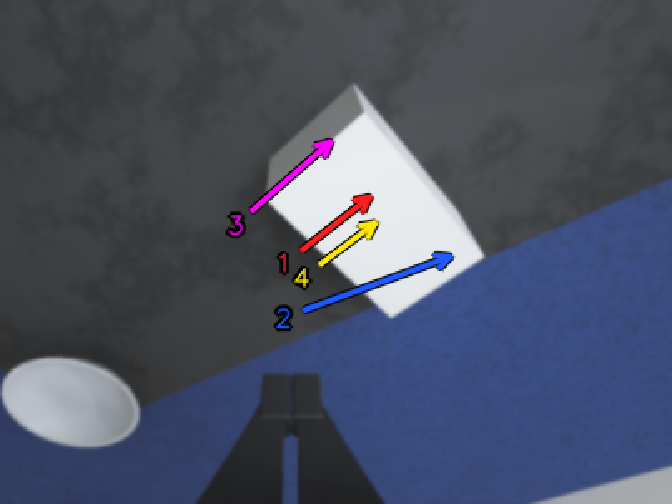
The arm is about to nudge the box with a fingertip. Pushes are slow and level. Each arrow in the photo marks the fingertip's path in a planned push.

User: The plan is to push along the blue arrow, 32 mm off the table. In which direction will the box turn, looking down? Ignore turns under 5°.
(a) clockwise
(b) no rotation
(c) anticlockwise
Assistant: c
